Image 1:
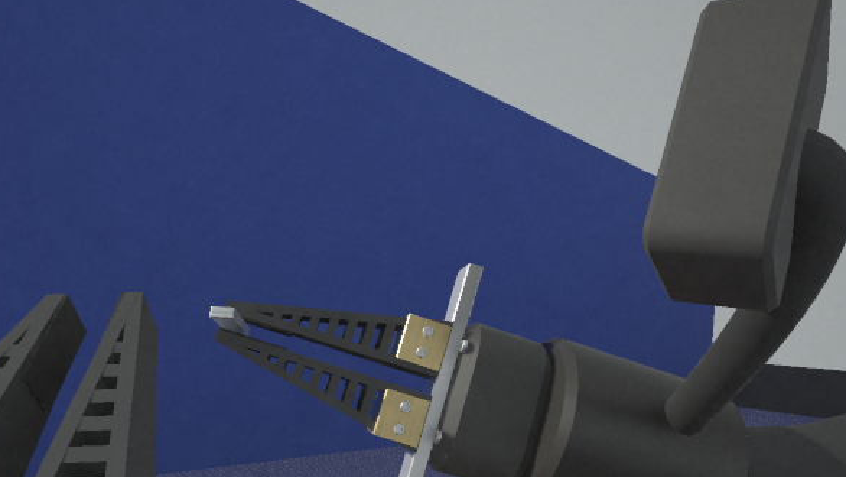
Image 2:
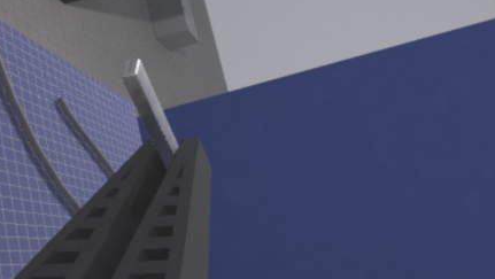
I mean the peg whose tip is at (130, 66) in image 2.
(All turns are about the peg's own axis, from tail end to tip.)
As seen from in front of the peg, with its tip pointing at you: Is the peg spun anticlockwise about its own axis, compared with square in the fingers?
Yes
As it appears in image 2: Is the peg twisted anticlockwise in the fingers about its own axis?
Yes
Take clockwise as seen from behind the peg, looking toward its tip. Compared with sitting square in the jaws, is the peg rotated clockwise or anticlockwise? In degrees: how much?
Clockwise, 14 deg
